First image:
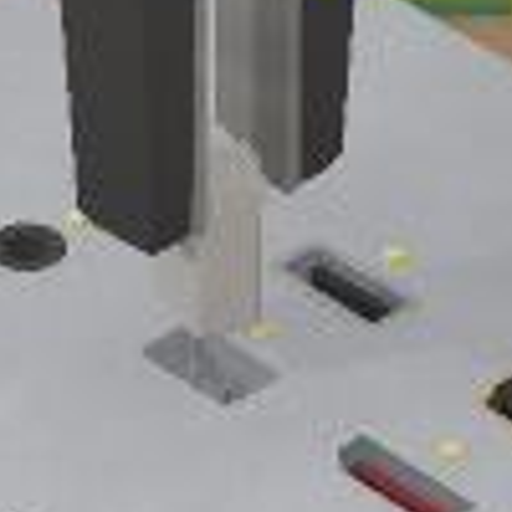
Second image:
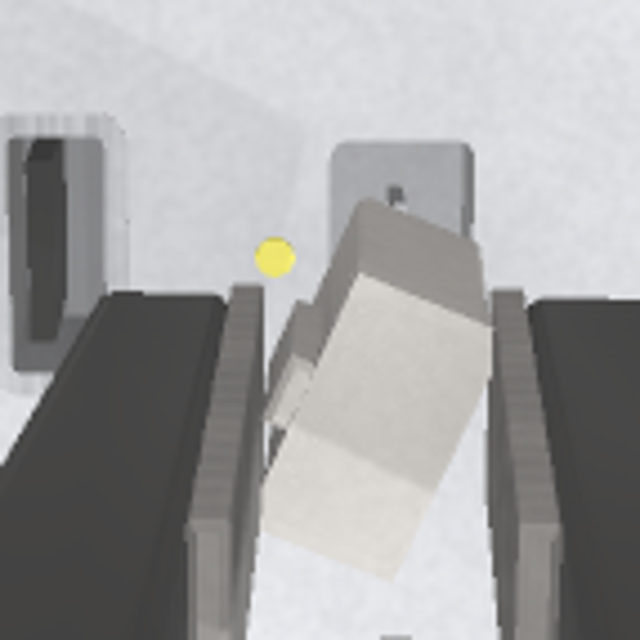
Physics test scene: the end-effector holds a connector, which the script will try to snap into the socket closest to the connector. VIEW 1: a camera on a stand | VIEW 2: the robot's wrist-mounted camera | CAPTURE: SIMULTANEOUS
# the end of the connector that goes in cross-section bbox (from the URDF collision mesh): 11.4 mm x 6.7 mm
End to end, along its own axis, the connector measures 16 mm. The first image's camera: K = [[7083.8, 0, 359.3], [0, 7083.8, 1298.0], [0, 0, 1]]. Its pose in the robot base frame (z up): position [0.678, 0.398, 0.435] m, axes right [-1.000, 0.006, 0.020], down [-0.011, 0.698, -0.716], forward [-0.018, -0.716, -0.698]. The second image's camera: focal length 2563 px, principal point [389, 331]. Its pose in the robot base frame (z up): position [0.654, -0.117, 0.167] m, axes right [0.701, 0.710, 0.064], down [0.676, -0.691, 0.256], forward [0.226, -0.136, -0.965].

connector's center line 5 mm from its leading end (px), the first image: [205, 257]
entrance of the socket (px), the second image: [401, 255]
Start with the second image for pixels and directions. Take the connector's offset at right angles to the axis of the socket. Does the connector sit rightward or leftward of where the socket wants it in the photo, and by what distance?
Leftward, 1.5 mm
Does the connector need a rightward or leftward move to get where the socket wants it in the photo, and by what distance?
Rightward, 1.5 mm
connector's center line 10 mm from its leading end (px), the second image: [376, 388]
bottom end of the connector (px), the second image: [377, 318]
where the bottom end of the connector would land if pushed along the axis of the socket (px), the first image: [205, 346]
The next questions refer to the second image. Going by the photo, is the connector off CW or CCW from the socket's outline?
It's off 23° CW.
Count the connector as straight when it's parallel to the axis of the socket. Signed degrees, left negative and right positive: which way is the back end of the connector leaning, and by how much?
-4°
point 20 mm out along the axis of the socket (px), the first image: [211, 184]
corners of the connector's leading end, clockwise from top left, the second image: [361, 191], [485, 243], [393, 440], [271, 391]
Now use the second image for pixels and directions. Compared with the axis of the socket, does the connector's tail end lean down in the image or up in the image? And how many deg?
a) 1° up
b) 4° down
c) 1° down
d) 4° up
b
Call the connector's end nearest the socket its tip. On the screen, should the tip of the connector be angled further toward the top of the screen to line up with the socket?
No
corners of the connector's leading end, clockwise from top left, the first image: [149, 281], [216, 268], [262, 327], [194, 341]
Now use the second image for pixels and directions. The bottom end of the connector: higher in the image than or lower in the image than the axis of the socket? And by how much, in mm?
2.1 mm lower
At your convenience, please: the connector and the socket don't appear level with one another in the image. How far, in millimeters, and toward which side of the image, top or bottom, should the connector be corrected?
Toward the top, 2.1 mm
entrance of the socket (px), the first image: [209, 362]
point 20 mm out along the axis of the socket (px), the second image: [432, 359]
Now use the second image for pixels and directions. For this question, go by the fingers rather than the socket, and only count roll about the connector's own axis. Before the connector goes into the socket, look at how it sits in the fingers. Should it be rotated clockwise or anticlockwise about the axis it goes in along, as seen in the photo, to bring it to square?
It should be rotated anticlockwise.
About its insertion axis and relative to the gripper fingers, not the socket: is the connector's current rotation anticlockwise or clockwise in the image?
clockwise
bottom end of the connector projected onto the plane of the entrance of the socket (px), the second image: [372, 295]
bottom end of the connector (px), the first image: [205, 304]
